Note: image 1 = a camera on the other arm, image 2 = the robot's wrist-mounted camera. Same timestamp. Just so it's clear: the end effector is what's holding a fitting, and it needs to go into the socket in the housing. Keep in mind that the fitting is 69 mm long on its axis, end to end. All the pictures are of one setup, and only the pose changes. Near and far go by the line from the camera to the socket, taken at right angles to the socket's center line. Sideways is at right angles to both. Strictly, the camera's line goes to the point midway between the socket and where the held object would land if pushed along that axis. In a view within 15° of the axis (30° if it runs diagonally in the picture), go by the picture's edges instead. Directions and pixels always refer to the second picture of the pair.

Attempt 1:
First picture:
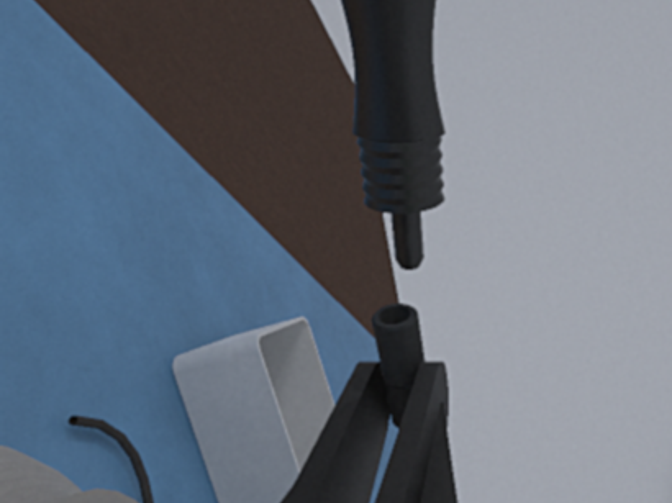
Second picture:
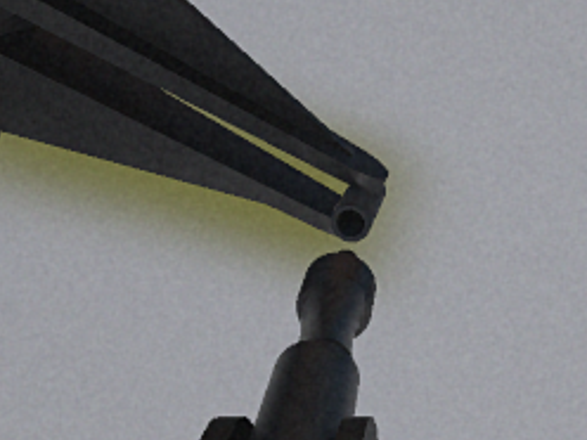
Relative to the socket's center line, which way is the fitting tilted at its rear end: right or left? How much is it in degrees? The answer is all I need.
5 degrees right
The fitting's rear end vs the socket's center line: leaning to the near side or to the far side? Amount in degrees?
2 degrees to the far side
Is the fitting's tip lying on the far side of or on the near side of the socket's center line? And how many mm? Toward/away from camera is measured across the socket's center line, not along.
3.3 mm to the far side
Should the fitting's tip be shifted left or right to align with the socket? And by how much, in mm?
2.3 mm left

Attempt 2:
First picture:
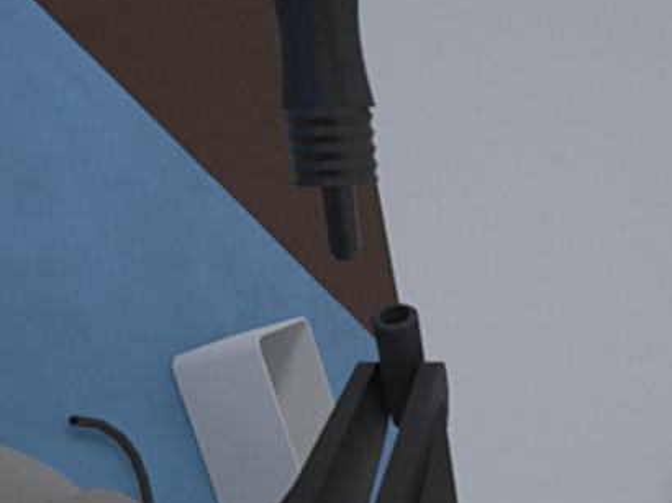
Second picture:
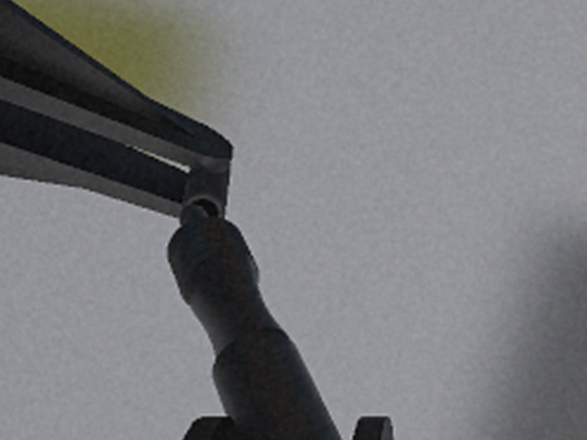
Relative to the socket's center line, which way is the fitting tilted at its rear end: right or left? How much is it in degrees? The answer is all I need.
17 degrees right
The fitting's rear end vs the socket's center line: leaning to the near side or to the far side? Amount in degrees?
3 degrees to the far side
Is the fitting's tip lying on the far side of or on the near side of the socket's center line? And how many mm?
5.5 mm to the near side
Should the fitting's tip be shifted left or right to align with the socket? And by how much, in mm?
2.1 mm right

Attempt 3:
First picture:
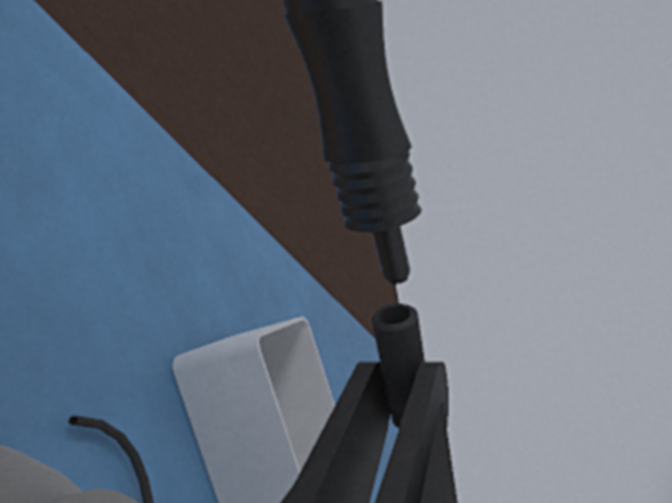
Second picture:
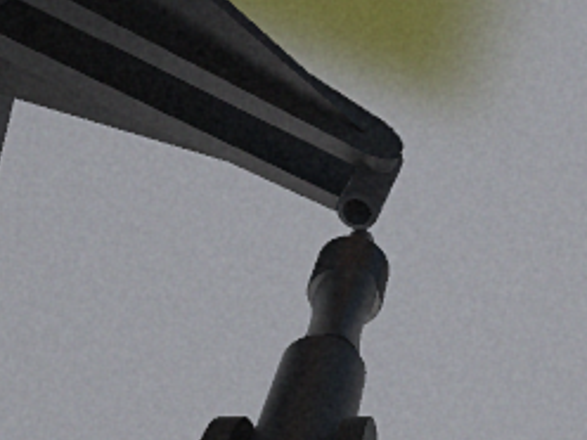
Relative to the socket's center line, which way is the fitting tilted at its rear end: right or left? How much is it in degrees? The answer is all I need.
4 degrees right
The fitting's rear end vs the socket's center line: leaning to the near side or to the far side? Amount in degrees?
5 degrees to the near side
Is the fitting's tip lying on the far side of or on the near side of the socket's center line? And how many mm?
0.9 mm to the far side
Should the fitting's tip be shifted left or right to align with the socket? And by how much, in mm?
2.8 mm left

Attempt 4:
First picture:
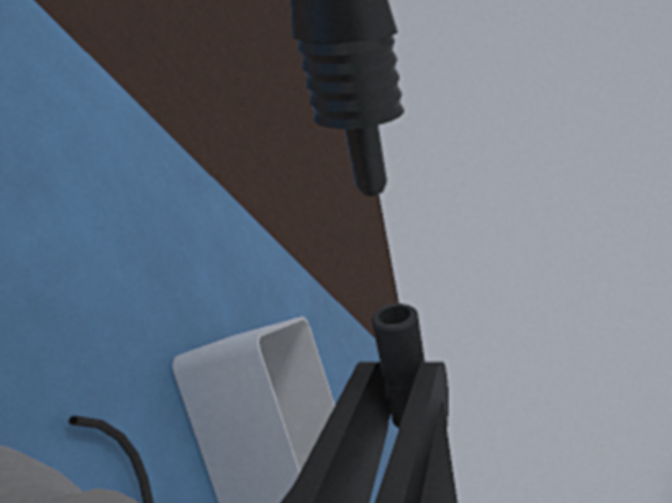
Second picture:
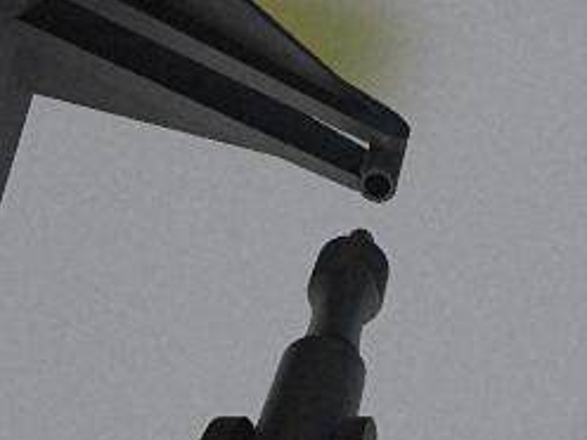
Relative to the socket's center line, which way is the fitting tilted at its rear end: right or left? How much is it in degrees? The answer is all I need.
0 degrees
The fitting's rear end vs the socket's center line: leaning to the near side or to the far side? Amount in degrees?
0 degrees
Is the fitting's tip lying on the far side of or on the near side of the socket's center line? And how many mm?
0.0 mm
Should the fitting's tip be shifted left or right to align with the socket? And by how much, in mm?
0.0 mm

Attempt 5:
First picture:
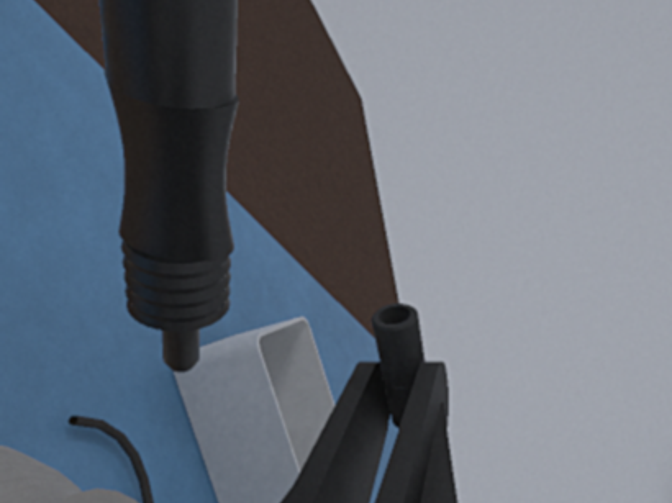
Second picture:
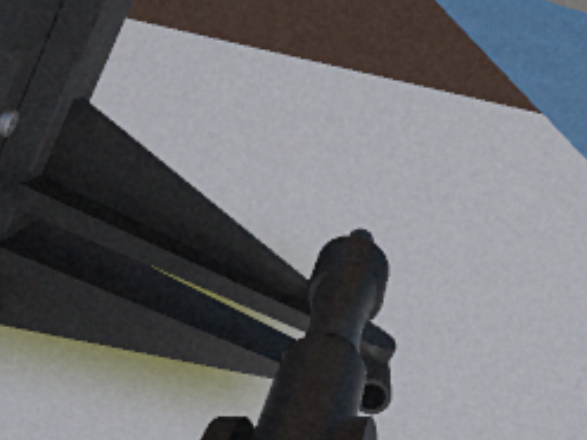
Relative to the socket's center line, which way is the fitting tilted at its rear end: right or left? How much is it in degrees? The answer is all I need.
7 degrees left
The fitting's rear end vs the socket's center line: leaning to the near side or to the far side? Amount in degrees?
16 degrees to the far side
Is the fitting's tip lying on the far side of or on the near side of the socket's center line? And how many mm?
31.7 mm to the near side
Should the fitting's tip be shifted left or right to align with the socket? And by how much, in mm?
1.6 mm right
